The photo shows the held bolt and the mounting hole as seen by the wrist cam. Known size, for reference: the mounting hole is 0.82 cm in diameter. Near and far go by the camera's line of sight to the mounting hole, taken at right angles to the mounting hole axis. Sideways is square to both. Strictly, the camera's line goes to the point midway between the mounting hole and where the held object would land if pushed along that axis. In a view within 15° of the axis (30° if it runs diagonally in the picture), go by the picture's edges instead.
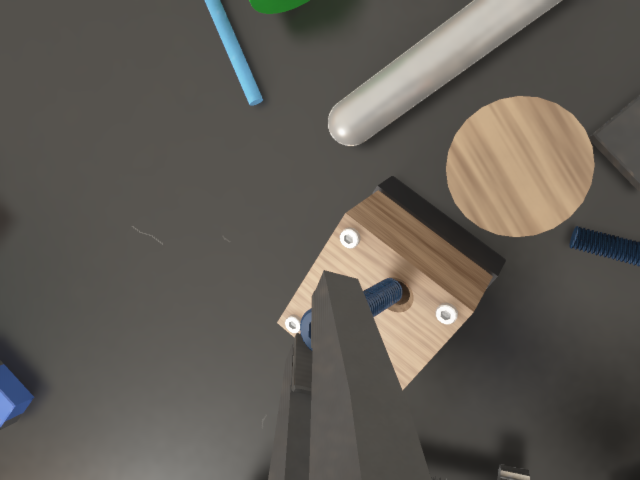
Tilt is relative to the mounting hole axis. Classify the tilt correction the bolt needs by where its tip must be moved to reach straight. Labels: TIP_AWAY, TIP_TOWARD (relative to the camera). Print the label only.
TIP_TOWARD
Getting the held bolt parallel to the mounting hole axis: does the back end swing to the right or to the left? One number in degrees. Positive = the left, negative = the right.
-8
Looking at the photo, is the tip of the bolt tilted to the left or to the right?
To the right.
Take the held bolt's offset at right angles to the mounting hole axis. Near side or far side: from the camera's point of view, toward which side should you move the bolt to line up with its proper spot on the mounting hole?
Far side
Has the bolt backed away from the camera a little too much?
No
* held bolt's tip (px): (390, 290)
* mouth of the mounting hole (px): (395, 295)
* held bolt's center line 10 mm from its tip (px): (376, 299)
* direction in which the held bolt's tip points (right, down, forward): [0.52, -0.17, 0.84]
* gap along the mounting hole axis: 3 mm
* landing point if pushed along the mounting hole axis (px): (394, 286)
